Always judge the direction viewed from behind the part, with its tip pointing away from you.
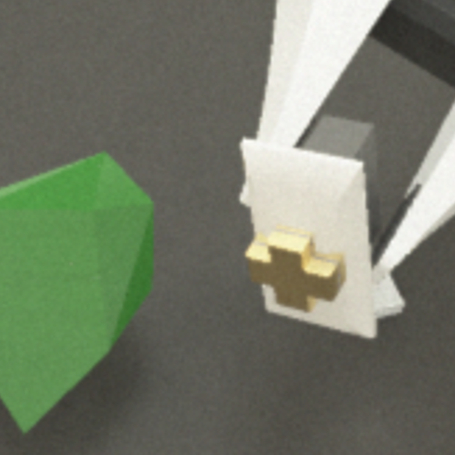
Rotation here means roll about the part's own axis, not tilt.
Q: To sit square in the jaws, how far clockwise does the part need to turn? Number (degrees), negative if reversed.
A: -29
